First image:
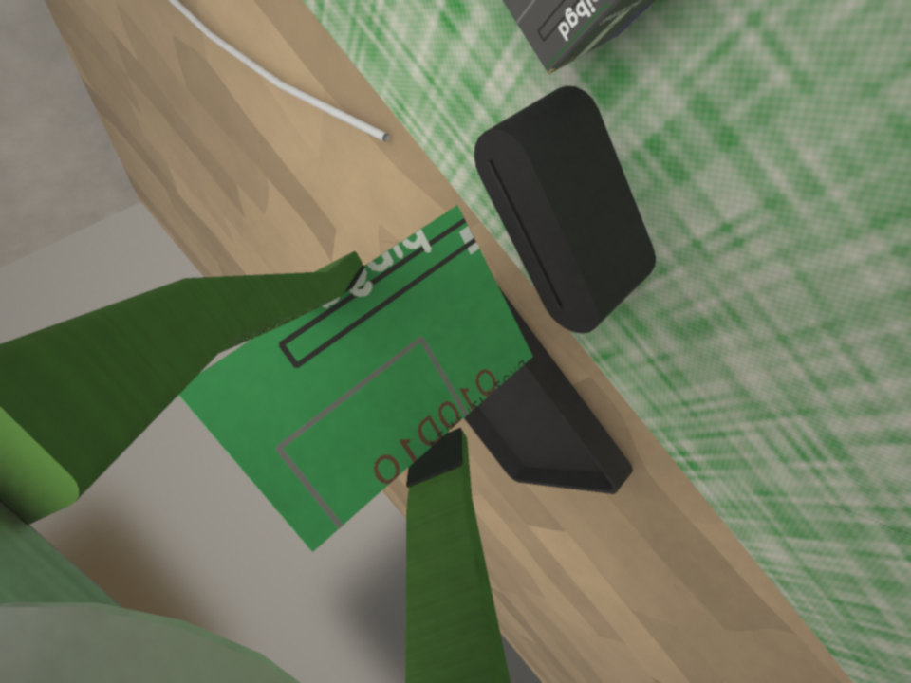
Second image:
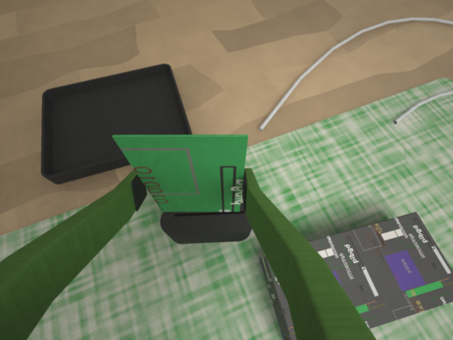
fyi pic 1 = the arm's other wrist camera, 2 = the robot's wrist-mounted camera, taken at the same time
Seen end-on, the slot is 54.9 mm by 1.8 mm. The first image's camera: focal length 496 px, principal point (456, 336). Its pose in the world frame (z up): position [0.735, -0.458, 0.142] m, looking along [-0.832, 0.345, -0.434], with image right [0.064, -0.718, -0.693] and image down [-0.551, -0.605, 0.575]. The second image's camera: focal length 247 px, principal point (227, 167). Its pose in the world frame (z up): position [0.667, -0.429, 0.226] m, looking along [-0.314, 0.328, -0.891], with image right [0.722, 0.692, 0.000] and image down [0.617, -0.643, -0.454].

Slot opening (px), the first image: (527, 238)
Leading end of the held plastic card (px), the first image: (497, 285)
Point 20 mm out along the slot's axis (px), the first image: (486, 269)
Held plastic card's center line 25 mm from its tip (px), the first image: (437, 331)
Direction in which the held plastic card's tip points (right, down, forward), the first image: [0.72, -0.57, 0.39]
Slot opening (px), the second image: (209, 213)
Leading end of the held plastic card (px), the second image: (200, 211)
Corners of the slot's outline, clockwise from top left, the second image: (175, 213), (243, 210), (243, 213), (175, 216)
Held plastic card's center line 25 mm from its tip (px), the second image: (196, 196)
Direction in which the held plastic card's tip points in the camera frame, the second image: [0.00, 0.50, 0.86]
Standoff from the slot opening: 23 mm
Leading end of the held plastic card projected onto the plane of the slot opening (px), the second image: (203, 219)
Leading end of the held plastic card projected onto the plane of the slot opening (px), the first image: (542, 248)
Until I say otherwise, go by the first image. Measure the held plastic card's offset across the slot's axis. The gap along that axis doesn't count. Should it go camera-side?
No.
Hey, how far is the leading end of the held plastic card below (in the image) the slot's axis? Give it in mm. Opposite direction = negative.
6
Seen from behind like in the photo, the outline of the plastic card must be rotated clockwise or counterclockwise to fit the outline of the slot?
counterclockwise
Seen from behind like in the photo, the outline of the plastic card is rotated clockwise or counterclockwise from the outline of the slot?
clockwise
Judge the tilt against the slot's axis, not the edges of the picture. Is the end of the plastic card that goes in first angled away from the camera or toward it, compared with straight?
toward
